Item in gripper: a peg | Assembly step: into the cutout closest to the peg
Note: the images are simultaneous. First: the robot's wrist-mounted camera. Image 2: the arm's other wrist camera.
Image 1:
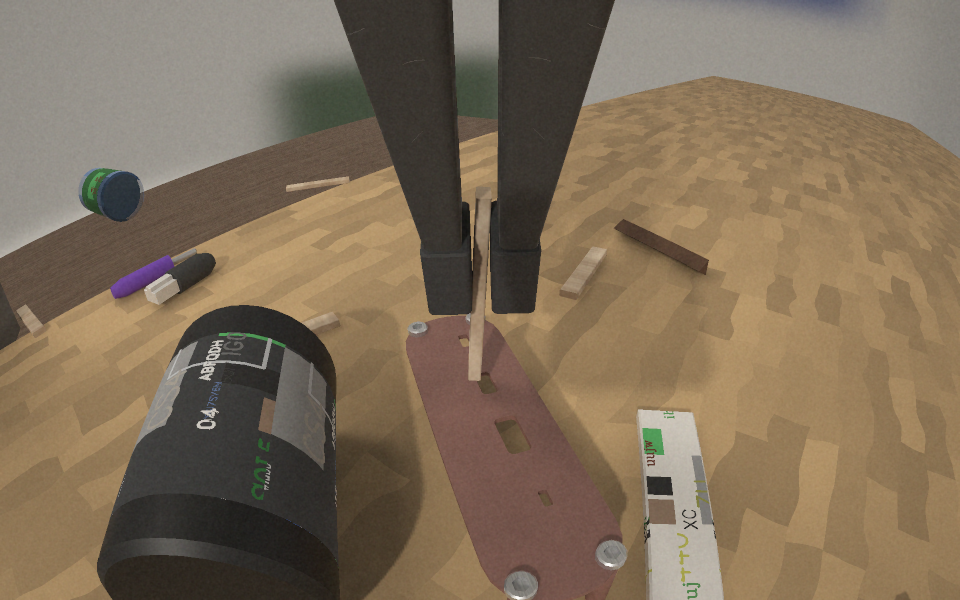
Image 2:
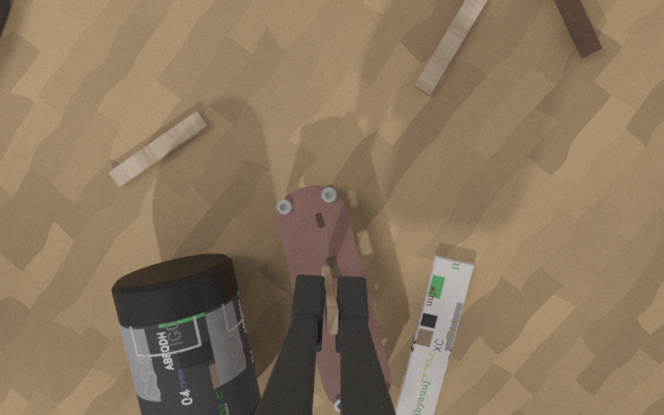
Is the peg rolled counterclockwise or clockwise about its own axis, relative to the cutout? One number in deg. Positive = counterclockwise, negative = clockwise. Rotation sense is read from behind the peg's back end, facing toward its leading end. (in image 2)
-17

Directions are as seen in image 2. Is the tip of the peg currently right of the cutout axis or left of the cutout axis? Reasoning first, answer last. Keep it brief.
Leading end at (325, 275), cutout at (333, 267)
Gap along the axis ≈ 6.0 mm
Pushed straight in, it lands at (325, 271)
Its miss has a component of 7.1 px left
Scale that way ≈ 2.32 px/mm
Offset = 7.1 / 2.32 = 3.1 mm
Answer: left

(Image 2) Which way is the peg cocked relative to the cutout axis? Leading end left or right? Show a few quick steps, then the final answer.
Leading end at (325, 275)
50 mm back along its center line: (332, 321)
If it were straight, that would be at (322, 320)
The difference has a component of 10.5 px right
At about 3.23 px/mm, that's 10.5 / 3.23 = 3.3 mm
Its back end leans asin(3.3 / 50) = 4° that way, so its leading end points left
Answer: left

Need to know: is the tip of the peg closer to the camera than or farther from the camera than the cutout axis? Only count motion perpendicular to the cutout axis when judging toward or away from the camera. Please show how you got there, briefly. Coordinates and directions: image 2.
Image 2: leading end at (325, 275), cutout at (333, 267)
Image 1: leading end at (474, 370), cutout at (485, 382)
Let g be the gap along the axis, d the offset away from image 2's camera, and s the offset to the right in image 2
s ≈ -3.0 mm
In image 2 it looks 3.5 mm out along the axis: 0.26 g + 0.97 d + 0.03 s = 3.5
In image 1 it looks 3.2 mm out along the axis: 0.76 g - 0.65 d = 3.2
Solving: g = 6.0 mm, d = 2.1 mm
Answer: farther
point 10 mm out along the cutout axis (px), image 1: (485, 354)
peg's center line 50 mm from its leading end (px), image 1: (483, 192)
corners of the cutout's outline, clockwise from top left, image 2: (325, 258), (335, 255), (340, 276), (331, 278)
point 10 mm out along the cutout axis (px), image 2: (333, 273)
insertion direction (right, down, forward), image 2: [0.01, -0.13, 0.99]
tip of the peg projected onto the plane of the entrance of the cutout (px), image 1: (475, 387)

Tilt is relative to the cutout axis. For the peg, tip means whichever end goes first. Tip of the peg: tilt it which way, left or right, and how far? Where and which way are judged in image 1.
4° to the right
